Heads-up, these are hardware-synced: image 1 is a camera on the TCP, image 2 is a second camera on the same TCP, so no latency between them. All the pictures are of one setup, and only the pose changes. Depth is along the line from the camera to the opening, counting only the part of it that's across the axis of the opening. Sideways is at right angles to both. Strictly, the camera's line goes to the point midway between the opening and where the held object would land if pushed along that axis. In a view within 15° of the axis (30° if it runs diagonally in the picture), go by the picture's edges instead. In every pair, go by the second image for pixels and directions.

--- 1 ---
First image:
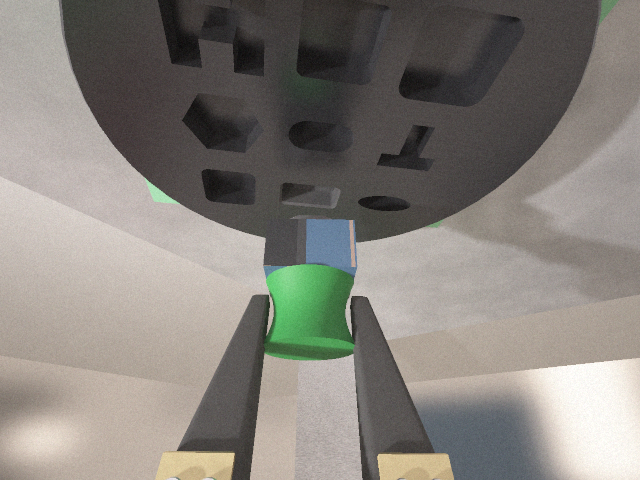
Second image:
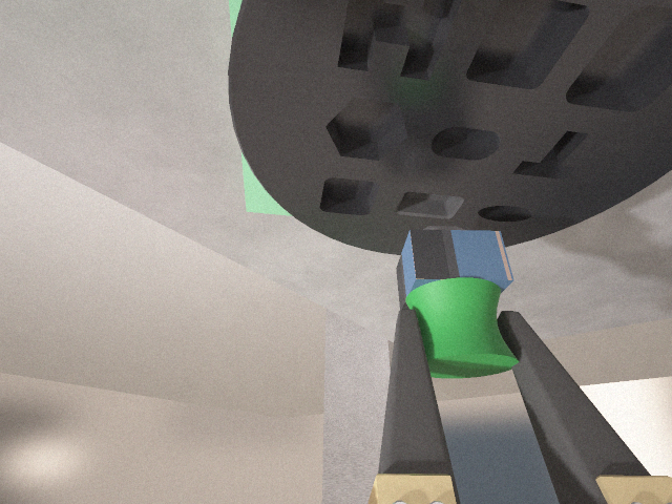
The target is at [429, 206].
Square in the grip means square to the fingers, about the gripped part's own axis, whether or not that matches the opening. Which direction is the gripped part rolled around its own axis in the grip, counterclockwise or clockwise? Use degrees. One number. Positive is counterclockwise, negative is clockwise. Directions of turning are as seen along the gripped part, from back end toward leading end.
0

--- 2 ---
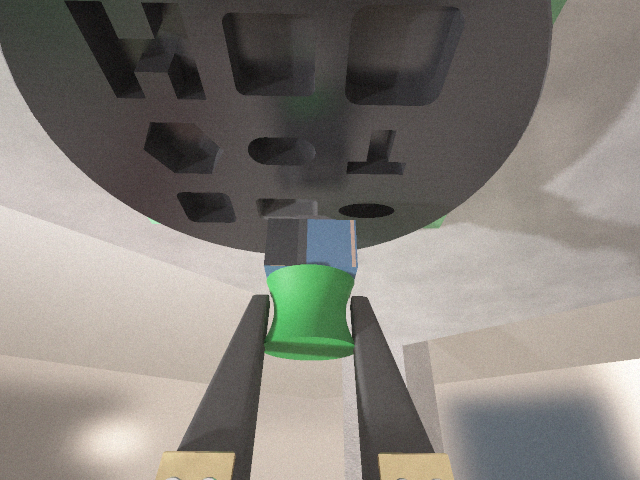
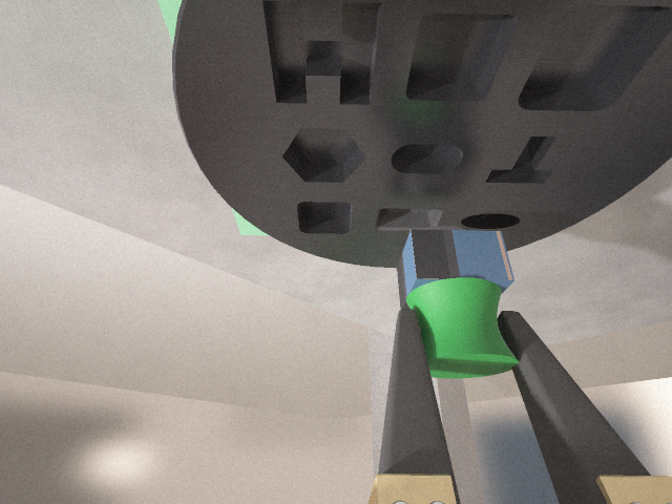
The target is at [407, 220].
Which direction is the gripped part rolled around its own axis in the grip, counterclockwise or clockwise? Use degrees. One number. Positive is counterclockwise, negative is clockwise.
0

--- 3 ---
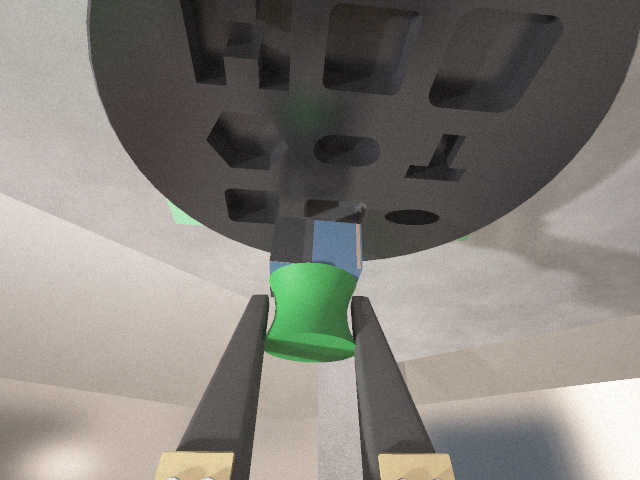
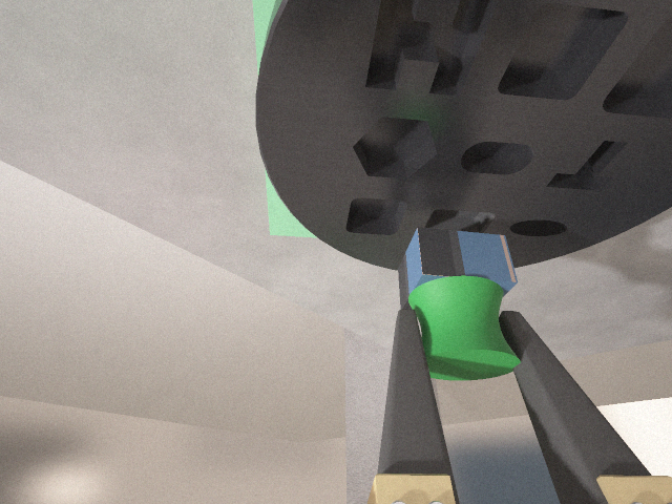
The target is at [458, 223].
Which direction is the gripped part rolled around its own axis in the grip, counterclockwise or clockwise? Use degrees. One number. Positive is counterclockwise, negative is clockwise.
-4

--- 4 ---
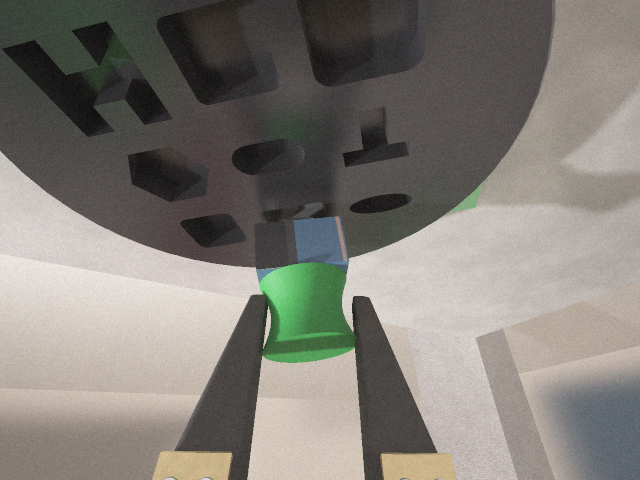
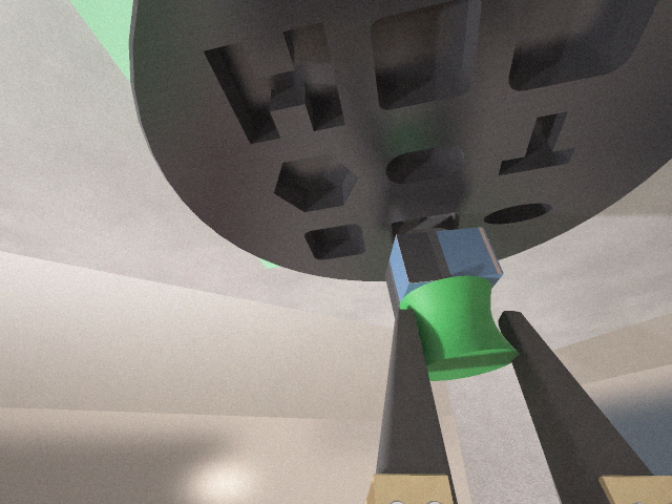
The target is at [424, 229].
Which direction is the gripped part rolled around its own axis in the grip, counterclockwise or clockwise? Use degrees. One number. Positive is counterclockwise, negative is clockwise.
0

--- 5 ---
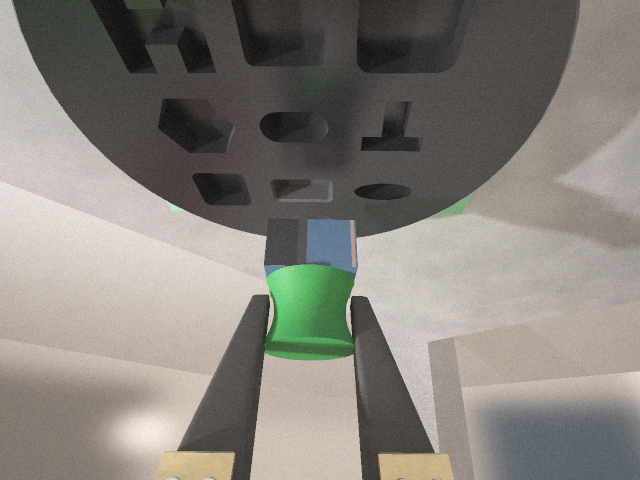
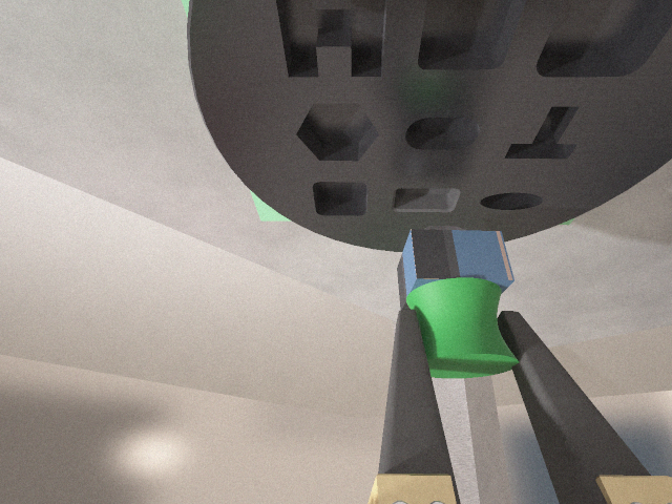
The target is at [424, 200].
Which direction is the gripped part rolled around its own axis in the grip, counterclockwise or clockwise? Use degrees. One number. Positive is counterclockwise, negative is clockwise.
0

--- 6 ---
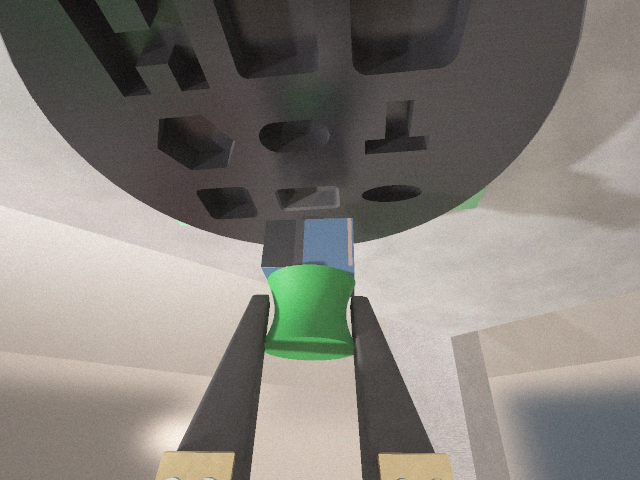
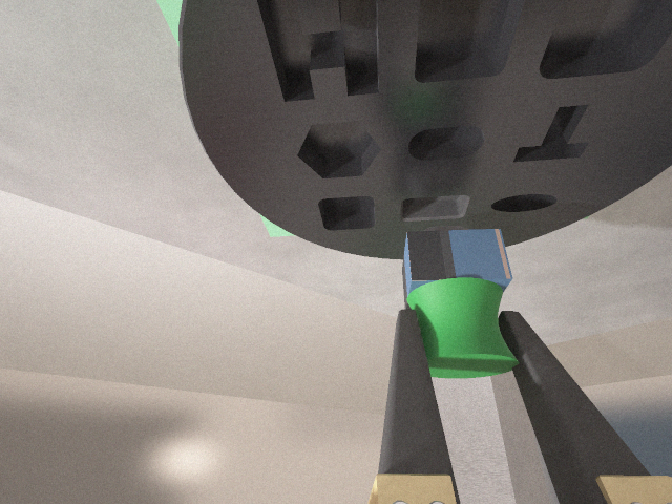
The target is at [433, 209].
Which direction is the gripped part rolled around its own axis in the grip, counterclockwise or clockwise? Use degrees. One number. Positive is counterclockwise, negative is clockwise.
7
